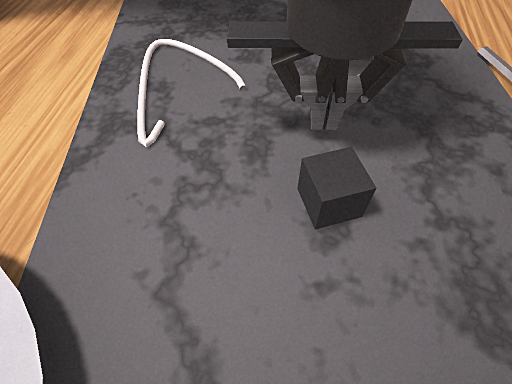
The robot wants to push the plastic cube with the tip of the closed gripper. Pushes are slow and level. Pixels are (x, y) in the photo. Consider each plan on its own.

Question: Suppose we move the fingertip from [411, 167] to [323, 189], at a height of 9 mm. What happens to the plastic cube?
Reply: It slides, and turns counterclockwise by about 45° (seen from above).

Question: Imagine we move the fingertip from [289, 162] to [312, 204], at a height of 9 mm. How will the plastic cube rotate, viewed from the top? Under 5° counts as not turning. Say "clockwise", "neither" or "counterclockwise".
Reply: counterclockwise

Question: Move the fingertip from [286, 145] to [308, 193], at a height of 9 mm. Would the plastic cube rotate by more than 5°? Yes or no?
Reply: Yes
